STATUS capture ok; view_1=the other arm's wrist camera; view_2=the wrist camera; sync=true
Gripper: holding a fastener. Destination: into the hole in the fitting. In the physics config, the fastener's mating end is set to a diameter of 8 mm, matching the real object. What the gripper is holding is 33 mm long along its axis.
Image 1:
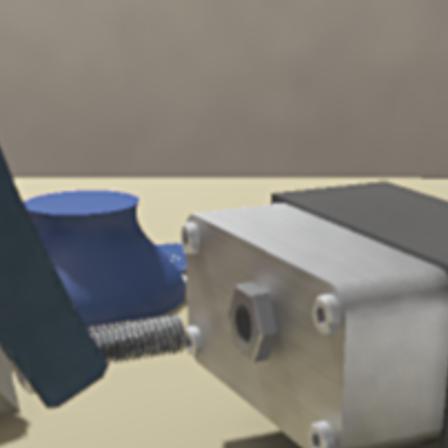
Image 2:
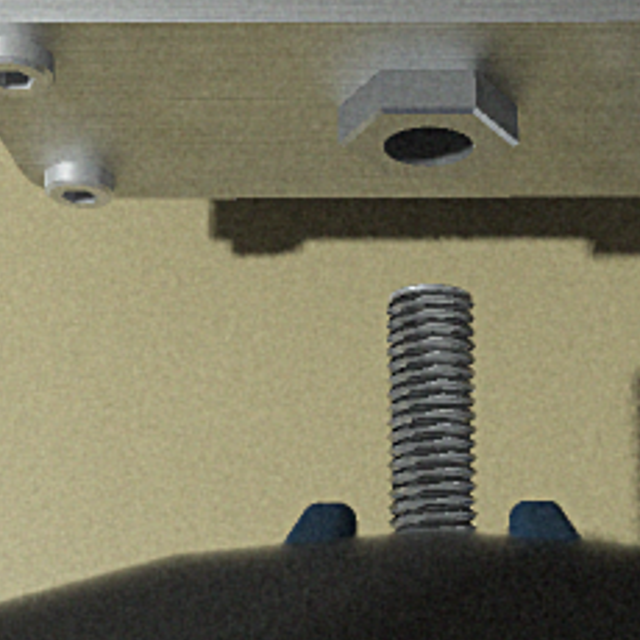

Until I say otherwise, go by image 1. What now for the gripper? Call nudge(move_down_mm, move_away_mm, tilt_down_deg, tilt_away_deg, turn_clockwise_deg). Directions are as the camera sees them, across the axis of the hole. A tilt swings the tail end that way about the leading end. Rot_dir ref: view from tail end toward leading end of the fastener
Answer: nudge(0.0, 0.0, 0, 0, 0)

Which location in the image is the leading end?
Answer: [179, 333]

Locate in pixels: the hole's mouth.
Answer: [243, 323]

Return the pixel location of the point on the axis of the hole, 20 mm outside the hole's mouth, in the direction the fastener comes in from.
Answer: [152, 337]

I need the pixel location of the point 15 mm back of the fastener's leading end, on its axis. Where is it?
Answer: [109, 344]

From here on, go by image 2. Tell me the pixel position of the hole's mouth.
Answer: [428, 147]

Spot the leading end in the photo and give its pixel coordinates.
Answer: [430, 297]

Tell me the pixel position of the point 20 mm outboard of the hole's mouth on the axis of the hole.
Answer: [431, 360]

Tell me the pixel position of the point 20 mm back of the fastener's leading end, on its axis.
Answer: [433, 517]

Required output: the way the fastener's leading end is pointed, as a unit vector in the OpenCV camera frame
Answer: [-0.02, -0.99, 0.13]

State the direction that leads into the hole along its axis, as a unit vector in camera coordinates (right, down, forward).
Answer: [-0.02, -0.99, 0.13]

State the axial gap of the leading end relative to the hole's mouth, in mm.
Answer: 14.2 mm

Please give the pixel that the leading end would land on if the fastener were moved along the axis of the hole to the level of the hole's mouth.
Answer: [428, 147]

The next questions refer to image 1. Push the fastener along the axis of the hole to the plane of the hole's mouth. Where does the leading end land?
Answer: [243, 323]
